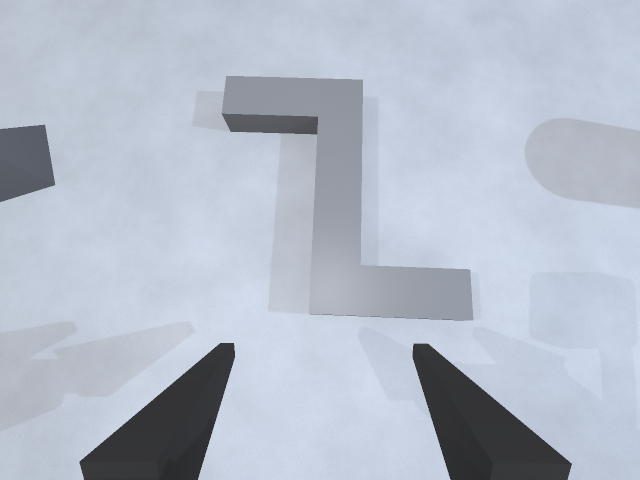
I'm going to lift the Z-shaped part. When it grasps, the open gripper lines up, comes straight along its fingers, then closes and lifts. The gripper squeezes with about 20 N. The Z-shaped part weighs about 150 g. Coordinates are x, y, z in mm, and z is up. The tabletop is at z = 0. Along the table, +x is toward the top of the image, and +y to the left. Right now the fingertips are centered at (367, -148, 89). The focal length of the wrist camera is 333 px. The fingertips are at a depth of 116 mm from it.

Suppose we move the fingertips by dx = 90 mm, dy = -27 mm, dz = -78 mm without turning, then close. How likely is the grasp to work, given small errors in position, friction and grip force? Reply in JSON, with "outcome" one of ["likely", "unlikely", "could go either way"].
{"outcome": "could go either way"}
